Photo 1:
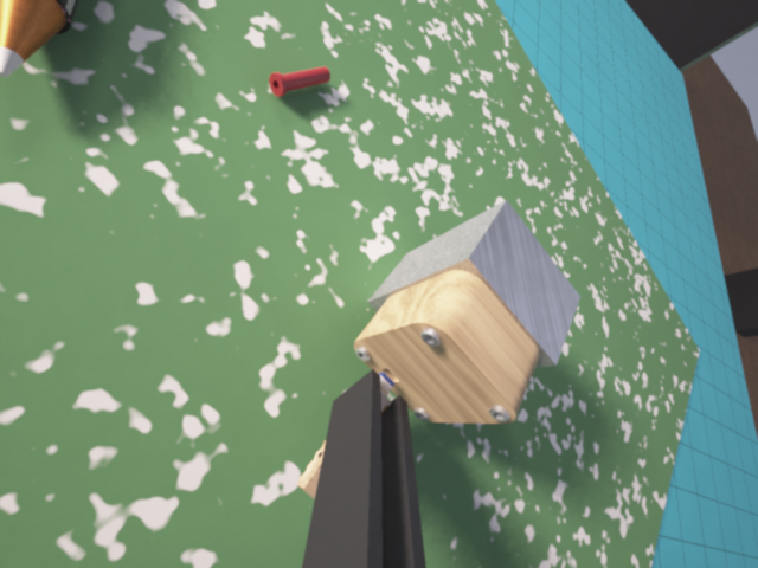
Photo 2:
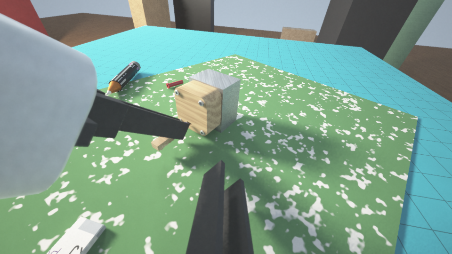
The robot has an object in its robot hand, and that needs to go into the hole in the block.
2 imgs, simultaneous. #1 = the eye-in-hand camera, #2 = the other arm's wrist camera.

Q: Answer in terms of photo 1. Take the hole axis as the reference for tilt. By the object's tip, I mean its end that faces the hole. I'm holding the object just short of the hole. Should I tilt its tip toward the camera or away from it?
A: Away from the camera.
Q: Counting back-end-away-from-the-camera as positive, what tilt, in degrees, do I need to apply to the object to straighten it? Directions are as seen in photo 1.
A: -2 degrees
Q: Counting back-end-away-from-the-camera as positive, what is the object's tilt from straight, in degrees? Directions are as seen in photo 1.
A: 2 degrees
